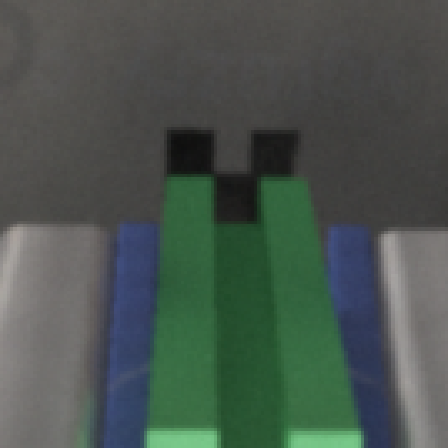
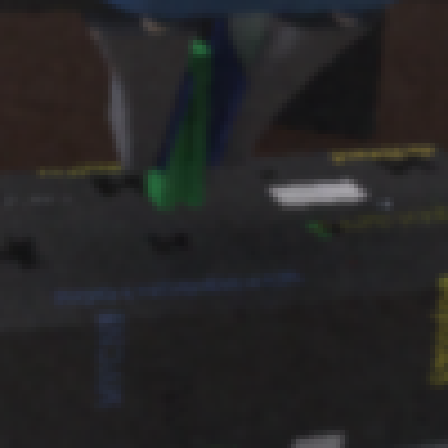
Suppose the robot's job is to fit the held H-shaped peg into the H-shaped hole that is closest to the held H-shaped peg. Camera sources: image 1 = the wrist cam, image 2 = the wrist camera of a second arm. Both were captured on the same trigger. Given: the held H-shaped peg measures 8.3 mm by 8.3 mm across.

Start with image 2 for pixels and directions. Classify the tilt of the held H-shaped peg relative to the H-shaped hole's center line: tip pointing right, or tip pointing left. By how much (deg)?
Left, 0.1°
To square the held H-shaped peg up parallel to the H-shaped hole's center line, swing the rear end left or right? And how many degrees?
Left, 0.1°
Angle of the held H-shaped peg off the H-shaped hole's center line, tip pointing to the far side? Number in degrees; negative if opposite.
0.3
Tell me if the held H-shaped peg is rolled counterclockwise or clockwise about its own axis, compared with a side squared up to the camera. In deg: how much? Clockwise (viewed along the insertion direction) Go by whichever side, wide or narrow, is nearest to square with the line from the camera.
Unclear from this view: somewhere between 23.0° clockwise and 26.0° counterclockwise. A closer look or another angle would help.
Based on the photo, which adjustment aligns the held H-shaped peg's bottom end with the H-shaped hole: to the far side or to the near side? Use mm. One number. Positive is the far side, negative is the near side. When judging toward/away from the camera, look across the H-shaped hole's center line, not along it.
0
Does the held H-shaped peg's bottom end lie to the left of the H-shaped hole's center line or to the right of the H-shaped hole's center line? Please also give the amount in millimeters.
0 mm
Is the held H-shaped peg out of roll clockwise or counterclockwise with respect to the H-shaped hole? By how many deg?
0.0°
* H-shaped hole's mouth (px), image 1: [231, 198]
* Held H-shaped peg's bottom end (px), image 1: [234, 248]
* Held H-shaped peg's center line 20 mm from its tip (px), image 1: [243, 408]
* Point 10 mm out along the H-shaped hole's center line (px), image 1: [234, 254]
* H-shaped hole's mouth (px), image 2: [172, 243]
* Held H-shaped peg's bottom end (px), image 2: [175, 199]
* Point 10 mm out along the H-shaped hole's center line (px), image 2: [175, 195]
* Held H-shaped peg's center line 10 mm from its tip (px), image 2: [177, 151]
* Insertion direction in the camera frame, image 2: [-0.06, 0.99, 0.16]
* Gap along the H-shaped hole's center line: 9 mm
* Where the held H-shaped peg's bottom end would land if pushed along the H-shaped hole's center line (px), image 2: [172, 243]
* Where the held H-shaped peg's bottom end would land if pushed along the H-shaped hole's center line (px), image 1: [231, 198]
